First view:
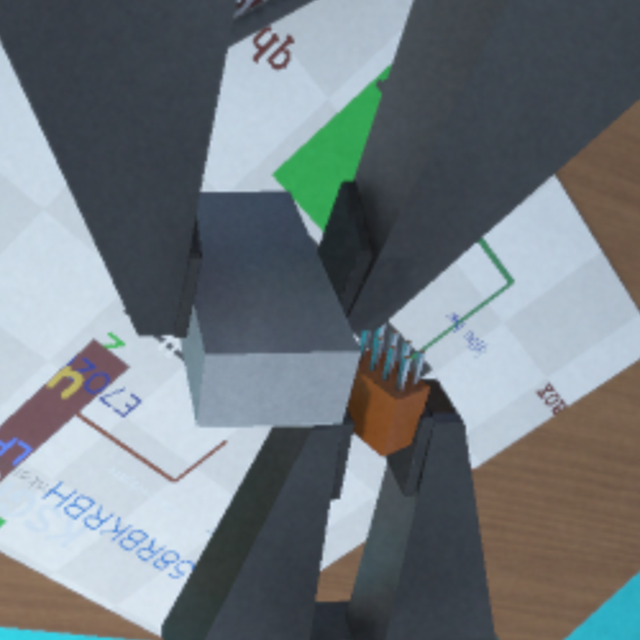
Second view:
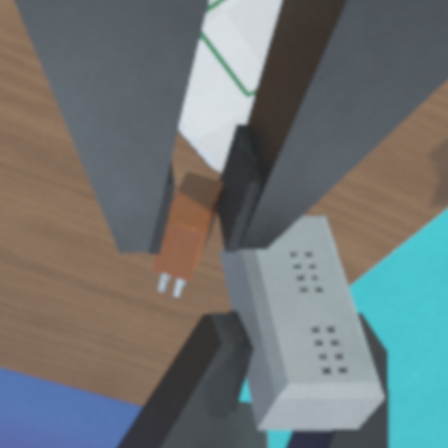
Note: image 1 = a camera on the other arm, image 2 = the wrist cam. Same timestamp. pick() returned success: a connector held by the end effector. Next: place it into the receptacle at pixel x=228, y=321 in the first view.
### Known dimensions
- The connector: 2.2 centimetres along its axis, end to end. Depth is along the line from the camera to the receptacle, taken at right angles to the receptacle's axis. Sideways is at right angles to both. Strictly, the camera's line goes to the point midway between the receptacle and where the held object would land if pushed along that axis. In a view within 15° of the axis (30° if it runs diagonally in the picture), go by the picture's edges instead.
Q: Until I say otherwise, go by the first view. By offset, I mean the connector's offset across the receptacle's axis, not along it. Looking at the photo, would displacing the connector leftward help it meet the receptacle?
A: Yes
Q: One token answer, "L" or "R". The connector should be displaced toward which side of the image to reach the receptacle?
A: L
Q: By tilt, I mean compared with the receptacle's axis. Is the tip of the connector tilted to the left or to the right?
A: The tip is tilted to the left.
